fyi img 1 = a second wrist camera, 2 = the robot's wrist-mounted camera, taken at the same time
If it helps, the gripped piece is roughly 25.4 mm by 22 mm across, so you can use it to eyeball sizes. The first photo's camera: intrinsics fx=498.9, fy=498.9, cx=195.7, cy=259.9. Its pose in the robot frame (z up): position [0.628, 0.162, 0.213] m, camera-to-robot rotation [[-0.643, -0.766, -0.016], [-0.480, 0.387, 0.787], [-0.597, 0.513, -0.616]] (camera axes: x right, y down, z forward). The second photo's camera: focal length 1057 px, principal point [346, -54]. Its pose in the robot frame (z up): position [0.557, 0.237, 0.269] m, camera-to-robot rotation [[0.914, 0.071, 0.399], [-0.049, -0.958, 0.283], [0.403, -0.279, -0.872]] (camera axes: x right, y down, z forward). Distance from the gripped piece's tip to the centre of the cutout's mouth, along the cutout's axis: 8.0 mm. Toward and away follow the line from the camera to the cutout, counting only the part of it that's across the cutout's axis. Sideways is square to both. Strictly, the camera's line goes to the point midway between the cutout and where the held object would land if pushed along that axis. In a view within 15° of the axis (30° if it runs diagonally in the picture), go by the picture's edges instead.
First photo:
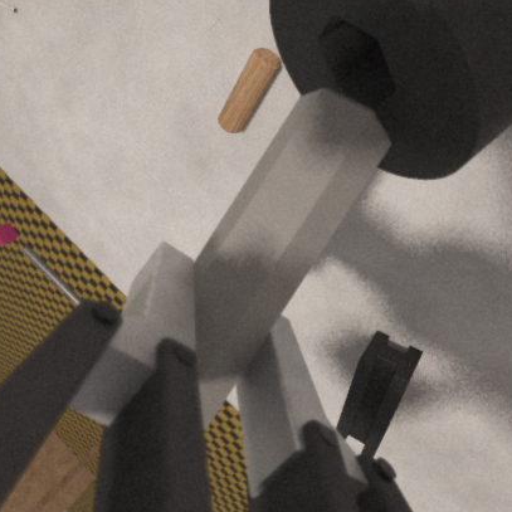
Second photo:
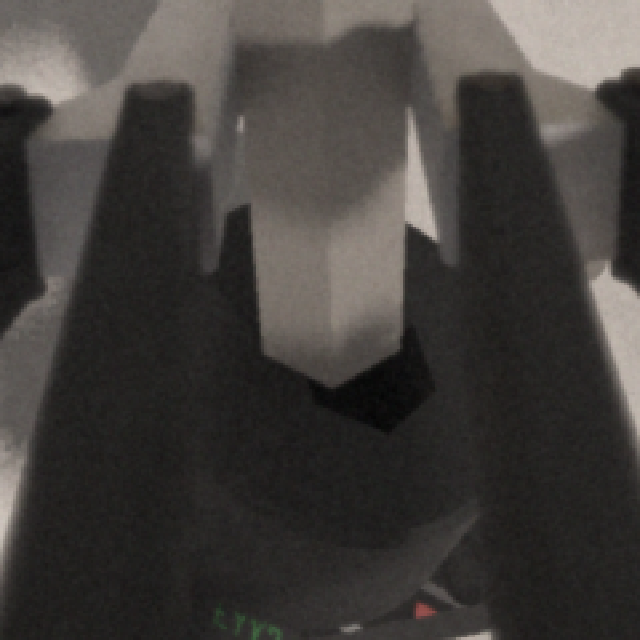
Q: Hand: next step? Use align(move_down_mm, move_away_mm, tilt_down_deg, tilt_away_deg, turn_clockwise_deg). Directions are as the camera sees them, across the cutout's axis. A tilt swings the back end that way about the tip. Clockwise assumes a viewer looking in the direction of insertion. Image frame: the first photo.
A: align(-8.3, -2.6, -18, -4, -14)
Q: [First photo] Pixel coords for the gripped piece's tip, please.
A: [347, 115]
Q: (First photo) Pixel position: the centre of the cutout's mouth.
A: [354, 64]
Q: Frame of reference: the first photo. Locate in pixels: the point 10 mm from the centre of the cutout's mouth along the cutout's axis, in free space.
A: [323, 90]
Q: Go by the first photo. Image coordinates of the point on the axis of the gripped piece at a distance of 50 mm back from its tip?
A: [237, 286]
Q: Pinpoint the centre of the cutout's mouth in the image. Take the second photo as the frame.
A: [365, 360]
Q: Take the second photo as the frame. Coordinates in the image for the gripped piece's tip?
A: [331, 321]
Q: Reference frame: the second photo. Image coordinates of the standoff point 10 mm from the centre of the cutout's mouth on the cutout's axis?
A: [384, 326]
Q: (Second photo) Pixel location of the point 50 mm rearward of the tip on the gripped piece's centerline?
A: [325, 105]
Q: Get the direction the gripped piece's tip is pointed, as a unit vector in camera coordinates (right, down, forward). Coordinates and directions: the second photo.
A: [0.01, 0.81, 0.59]
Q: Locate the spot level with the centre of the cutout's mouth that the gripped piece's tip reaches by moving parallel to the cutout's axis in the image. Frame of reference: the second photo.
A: [317, 348]
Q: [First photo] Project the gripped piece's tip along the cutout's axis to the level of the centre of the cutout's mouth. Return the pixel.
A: [371, 95]
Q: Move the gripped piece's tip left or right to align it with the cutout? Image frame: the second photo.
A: right
